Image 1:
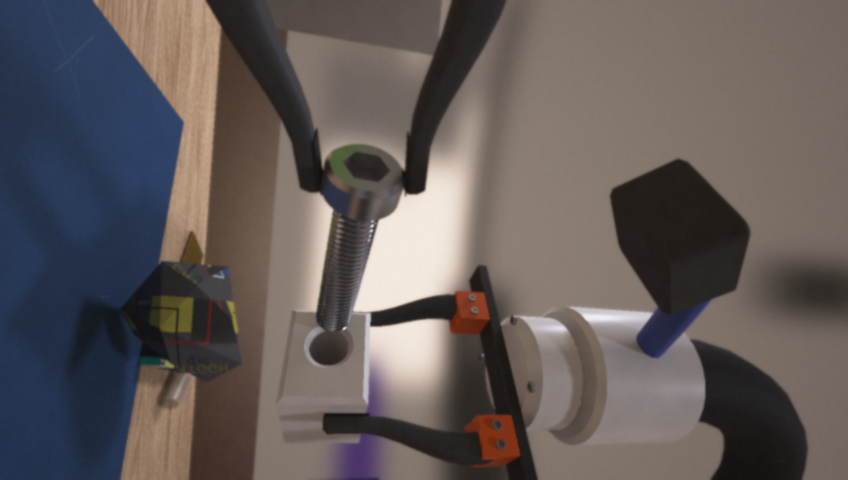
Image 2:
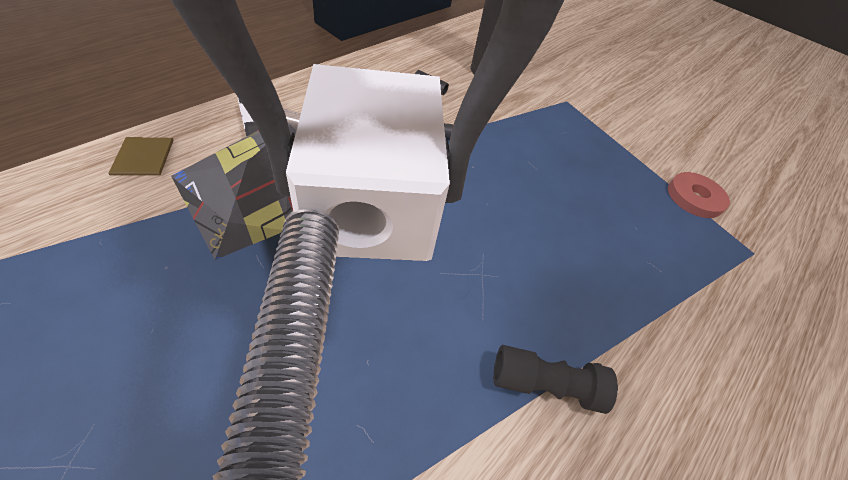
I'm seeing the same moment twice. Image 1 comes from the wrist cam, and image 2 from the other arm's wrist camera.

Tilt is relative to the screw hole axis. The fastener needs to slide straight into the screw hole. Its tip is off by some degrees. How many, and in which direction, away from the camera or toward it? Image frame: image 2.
5 degrees, away from the camera.

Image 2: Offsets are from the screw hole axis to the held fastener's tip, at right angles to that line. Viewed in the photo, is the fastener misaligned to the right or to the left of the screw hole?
Left

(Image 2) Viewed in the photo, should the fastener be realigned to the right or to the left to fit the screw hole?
Right
